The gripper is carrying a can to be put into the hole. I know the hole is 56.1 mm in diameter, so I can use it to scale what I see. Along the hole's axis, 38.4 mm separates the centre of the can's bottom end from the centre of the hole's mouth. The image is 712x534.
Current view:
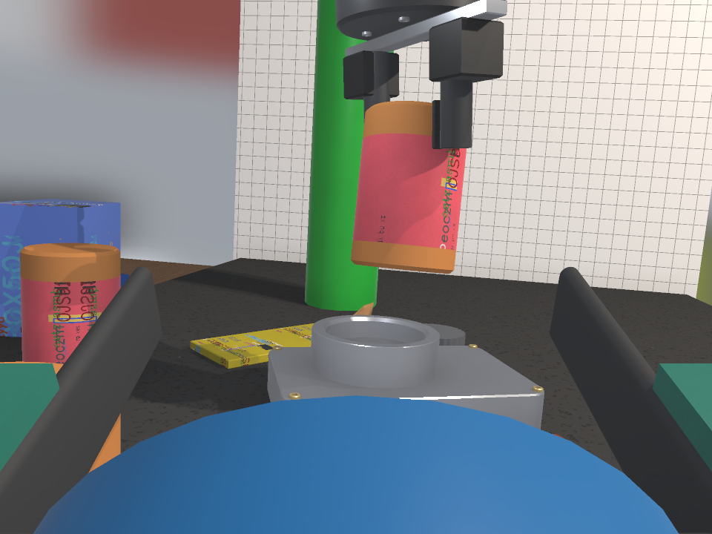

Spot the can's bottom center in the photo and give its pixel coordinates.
[401, 268]
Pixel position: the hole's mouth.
[375, 329]
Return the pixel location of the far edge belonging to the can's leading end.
[400, 268]
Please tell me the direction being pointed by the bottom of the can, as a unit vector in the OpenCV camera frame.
[-0.10, 0.99, 0.02]
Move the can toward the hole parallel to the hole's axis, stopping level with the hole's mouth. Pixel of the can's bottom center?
[396, 342]
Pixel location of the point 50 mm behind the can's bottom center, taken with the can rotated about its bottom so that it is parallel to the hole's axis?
[408, 169]
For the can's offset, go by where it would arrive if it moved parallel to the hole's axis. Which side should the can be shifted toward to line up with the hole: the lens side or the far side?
the far side
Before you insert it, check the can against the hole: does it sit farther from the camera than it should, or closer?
Closer
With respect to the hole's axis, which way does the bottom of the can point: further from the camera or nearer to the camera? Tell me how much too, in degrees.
Nearer, 7.0°
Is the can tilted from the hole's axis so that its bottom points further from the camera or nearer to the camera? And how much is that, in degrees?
Nearer, 7.0°
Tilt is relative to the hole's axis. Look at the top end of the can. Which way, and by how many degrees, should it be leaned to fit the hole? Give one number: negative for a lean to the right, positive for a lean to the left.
+1.9°
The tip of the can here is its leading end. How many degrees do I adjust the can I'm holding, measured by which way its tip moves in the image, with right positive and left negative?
1.9°
